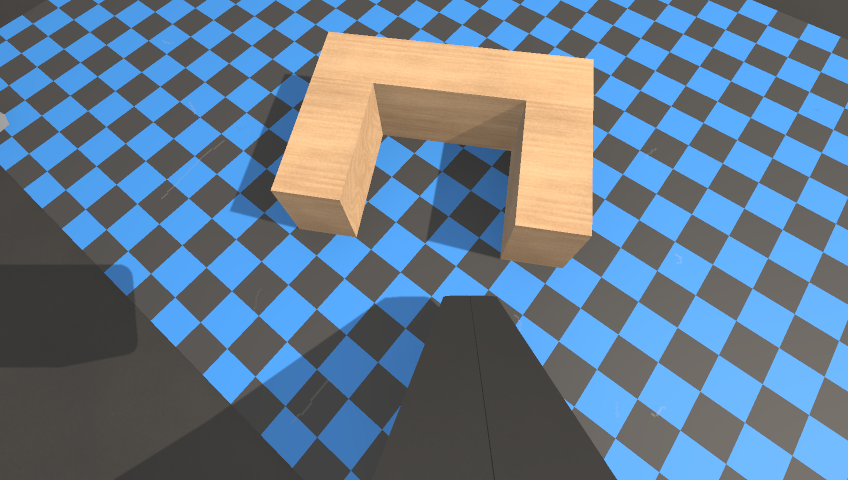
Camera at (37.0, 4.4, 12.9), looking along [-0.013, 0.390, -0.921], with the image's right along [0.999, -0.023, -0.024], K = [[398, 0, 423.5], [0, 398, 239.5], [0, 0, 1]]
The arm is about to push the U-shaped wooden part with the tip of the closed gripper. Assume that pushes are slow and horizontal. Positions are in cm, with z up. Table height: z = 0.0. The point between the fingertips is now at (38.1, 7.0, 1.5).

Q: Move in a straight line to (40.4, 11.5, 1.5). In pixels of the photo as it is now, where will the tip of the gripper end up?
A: (529, 172)

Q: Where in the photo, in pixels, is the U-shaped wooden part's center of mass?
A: (444, 132)

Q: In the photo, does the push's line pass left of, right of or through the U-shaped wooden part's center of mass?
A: Right of it

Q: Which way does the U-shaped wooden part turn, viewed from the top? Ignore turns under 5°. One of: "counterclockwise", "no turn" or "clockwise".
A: counterclockwise

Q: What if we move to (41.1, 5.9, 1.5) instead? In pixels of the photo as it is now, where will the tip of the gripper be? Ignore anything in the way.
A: (579, 342)

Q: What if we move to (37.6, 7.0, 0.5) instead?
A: (450, 314)

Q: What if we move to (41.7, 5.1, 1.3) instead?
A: (604, 375)

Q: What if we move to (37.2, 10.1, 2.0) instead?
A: (435, 206)

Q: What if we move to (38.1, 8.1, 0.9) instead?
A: (465, 278)
